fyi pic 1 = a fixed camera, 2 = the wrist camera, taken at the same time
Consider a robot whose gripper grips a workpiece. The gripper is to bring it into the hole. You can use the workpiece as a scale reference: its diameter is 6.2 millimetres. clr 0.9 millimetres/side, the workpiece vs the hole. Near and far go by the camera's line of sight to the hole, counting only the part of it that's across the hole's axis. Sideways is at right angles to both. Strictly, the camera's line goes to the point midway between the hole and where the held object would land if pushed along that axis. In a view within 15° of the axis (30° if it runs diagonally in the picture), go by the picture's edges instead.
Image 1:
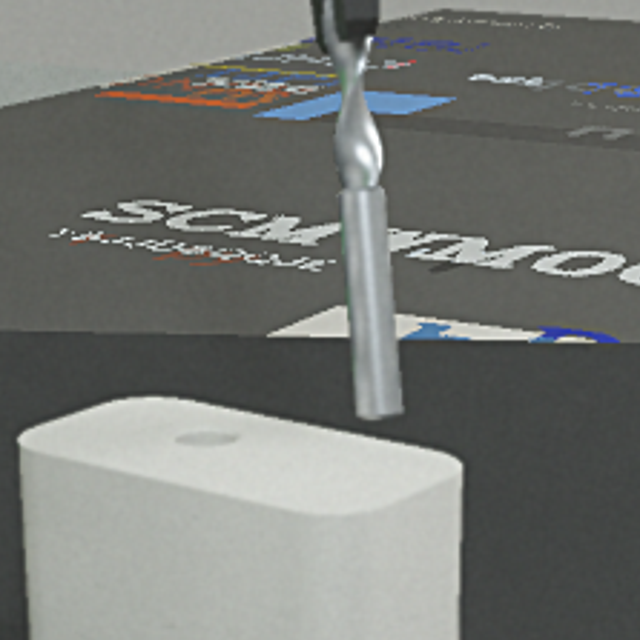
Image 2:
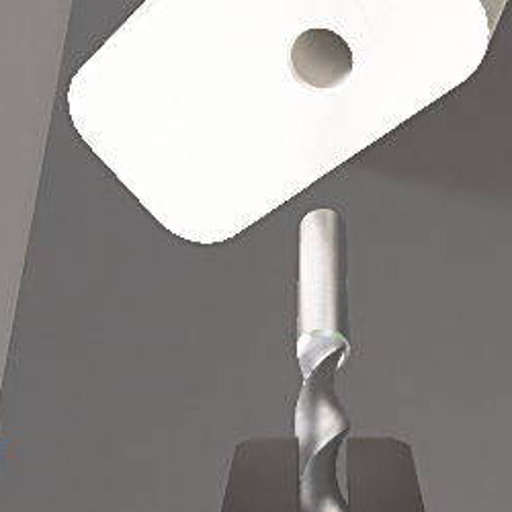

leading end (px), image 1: [379, 418]
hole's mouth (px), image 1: [205, 436]
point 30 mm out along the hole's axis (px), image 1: [200, 203]
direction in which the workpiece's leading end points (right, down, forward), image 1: [0.09, 0.98, 0.18]
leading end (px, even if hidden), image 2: [323, 227]
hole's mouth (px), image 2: [321, 60]
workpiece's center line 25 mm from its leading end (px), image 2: [323, 331]
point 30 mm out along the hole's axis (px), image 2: [246, 176]
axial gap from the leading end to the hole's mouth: 1 mm
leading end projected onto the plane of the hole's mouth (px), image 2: [324, 224]
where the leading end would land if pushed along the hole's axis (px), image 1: [379, 424]

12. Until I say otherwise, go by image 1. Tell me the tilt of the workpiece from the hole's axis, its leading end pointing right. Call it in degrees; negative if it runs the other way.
+5

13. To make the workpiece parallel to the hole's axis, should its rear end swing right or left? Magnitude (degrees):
5° right

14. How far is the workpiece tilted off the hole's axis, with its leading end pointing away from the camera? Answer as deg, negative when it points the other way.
-15

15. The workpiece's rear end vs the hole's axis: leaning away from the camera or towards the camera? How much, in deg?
15° away

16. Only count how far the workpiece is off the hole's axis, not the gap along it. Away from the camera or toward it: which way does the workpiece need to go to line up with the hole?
toward

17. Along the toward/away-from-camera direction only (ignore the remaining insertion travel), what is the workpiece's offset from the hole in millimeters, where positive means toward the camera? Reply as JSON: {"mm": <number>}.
{"mm": -5}
